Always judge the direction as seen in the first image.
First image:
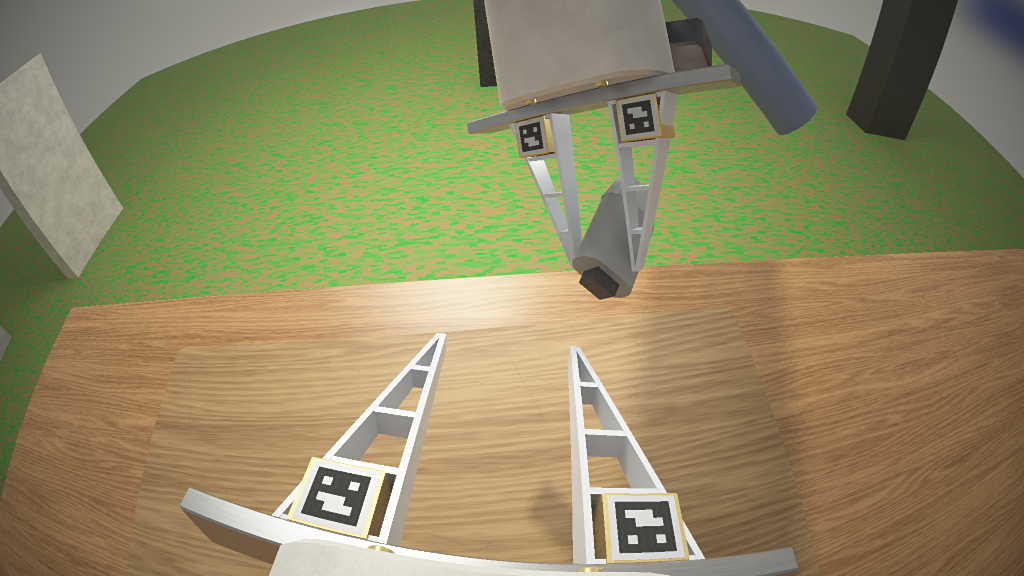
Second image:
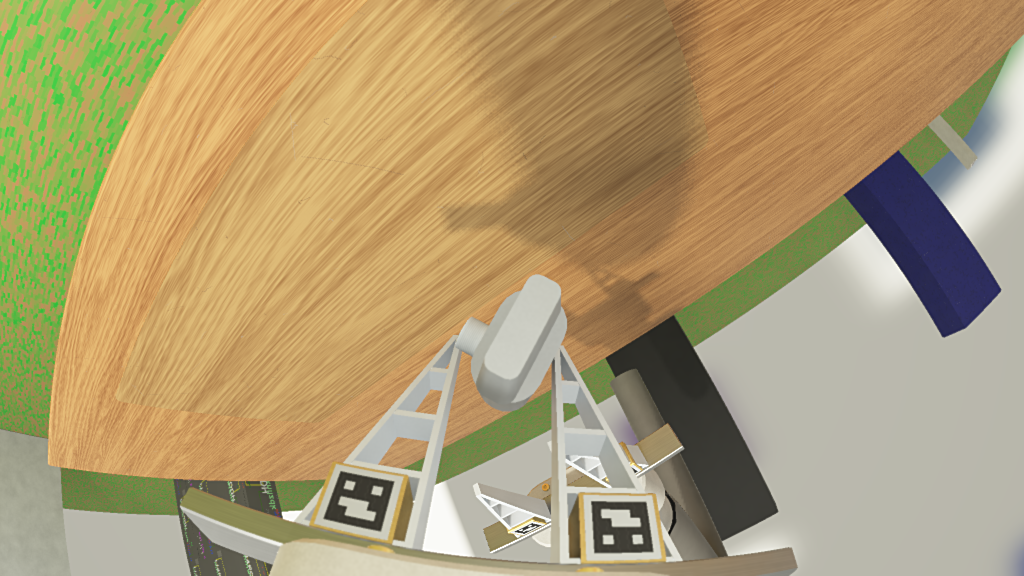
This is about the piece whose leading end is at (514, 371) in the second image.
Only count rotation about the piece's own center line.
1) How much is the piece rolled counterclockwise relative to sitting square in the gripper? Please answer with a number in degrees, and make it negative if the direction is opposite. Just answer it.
23
